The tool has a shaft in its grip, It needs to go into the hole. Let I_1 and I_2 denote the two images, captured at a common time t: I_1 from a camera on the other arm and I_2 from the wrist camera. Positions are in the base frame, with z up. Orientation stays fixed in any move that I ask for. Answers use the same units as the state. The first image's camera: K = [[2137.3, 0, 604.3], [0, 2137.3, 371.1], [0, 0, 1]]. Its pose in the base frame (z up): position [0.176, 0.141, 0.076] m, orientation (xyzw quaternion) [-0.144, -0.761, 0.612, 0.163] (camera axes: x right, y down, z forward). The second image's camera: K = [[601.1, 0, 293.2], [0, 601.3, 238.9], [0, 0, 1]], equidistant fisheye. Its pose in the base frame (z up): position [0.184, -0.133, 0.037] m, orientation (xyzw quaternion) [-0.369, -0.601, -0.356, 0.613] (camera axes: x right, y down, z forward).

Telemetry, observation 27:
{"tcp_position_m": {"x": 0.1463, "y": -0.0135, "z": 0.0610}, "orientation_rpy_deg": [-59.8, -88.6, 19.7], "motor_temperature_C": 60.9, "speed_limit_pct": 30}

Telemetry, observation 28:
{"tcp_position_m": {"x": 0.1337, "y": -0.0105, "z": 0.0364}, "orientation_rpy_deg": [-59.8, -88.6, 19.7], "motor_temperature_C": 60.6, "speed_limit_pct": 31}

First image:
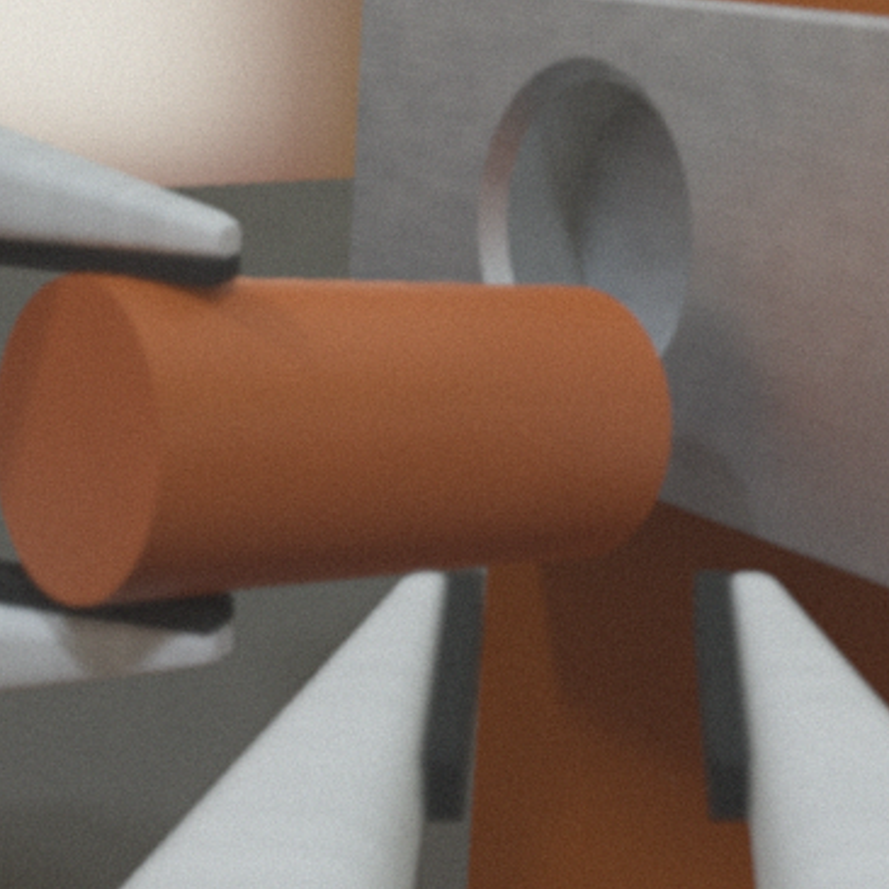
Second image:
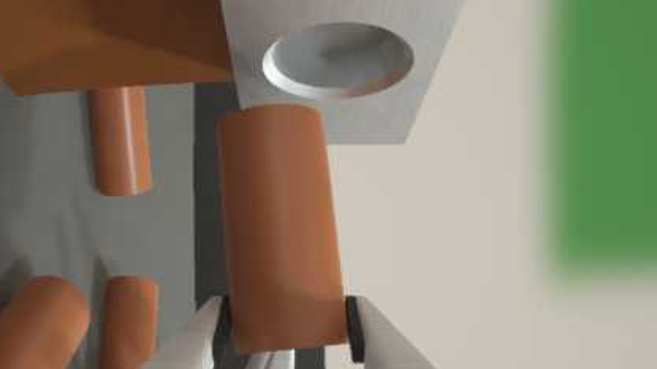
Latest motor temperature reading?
60.6 C
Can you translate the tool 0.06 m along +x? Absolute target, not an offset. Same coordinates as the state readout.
{"x": 0.1937, "y": -0.0105, "z": 0.0364}
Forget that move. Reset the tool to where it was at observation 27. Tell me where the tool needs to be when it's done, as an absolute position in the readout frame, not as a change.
{"x": 0.1463, "y": -0.0135, "z": 0.0610}
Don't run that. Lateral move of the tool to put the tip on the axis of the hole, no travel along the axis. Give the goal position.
{"x": 0.1366, "y": -0.0221, "z": 0.0516}
